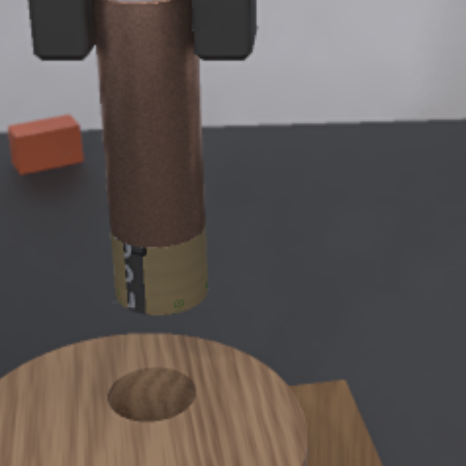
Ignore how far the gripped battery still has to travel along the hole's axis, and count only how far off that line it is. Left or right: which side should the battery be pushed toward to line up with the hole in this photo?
left
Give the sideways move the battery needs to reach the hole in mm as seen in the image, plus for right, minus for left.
-4.2 mm
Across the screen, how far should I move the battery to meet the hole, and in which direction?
4.2 mm to the left
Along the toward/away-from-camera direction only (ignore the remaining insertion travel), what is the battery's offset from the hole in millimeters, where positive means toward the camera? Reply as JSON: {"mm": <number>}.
{"mm": 3.3}
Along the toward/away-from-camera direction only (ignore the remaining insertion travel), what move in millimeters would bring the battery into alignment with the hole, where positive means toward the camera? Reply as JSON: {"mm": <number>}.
{"mm": -3.3}
